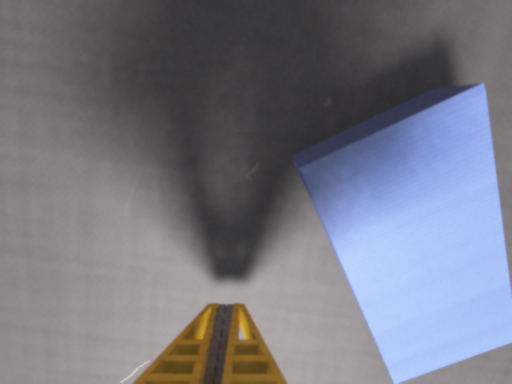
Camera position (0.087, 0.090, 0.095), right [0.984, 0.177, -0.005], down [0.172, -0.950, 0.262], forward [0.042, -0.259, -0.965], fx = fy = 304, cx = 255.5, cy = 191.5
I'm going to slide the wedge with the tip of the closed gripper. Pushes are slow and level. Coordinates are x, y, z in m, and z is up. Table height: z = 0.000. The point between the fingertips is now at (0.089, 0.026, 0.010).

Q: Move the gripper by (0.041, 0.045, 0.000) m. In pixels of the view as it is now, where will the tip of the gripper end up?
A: (389, 200)

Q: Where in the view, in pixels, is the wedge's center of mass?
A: (408, 231)

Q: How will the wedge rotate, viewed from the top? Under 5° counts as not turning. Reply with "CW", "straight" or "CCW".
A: CW

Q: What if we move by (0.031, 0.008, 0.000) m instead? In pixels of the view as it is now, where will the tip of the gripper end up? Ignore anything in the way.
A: (324, 306)

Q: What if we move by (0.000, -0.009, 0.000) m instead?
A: (222, 335)

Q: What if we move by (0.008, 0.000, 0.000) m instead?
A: (251, 315)
